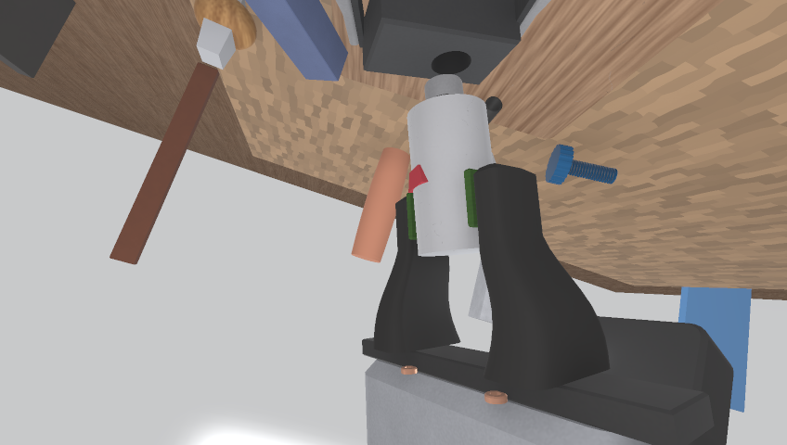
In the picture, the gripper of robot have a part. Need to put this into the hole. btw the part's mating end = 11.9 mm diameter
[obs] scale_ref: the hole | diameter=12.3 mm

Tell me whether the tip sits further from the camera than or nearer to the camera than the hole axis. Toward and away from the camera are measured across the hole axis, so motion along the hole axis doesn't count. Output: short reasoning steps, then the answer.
Tip at x=443, y=84, hole at x=451, y=63
Gap along the axis ≈ 4.9 mm
Pushed straight in, it lands at x=442, y=69
Its miss has a component of 4.9 px further from the camera
Scale that way ≈ 1.82 px/mm
Offset = 4.9 / 1.82 = 2.7 mm
Answer: Further
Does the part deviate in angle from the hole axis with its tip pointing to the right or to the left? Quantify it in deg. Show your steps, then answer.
Tip at x=443, y=84
50 mm back along its center line: x=458, y=242
If it were straight, that would be at x=454, y=242
The difference has a component of 4.1 px to the right
At about 3.47 px/mm, that's 4.1 / 3.47 = 1.2 mm
Its tail end leans asin(1.2 / 50) = 1° that way, so its tip points to the left
Answer: 1 degree left
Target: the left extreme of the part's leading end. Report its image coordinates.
x=425, y=87
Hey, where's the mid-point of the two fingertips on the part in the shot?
x=456, y=184
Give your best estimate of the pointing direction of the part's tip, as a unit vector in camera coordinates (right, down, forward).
[-0.07, -0.98, 0.16]
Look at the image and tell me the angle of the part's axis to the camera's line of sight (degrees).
61
